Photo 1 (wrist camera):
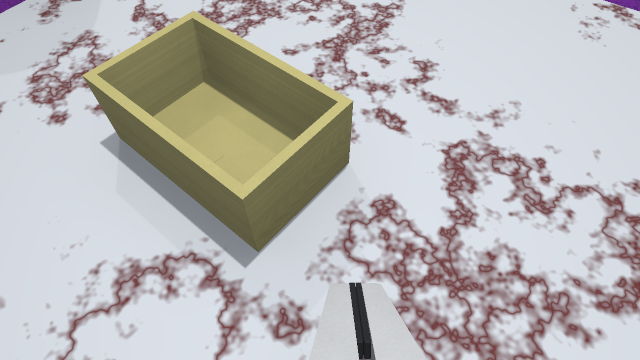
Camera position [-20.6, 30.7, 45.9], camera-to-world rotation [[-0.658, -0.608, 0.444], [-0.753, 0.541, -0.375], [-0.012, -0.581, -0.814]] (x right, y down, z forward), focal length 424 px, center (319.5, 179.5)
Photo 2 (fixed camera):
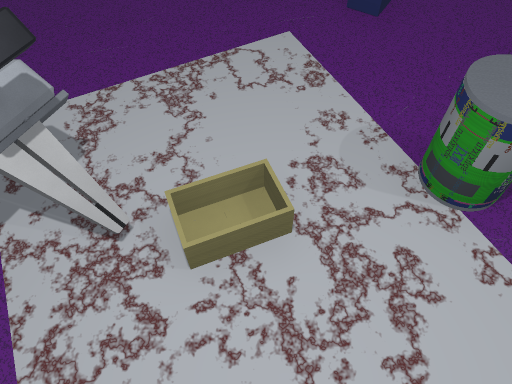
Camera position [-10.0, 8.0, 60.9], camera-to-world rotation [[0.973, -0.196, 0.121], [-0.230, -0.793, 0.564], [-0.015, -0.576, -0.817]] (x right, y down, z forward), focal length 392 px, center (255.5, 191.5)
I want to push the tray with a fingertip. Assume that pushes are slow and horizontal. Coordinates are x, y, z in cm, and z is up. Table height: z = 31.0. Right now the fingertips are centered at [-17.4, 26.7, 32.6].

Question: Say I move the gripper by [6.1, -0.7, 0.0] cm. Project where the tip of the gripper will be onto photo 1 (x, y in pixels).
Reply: [259, 166]

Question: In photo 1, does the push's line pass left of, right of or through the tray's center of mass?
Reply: Through it

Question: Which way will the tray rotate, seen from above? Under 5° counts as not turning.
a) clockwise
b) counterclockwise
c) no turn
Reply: c

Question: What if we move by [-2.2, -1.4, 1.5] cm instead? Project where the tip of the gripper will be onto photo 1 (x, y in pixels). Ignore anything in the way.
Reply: [445, 294]

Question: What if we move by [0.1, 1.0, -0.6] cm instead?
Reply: [330, 313]
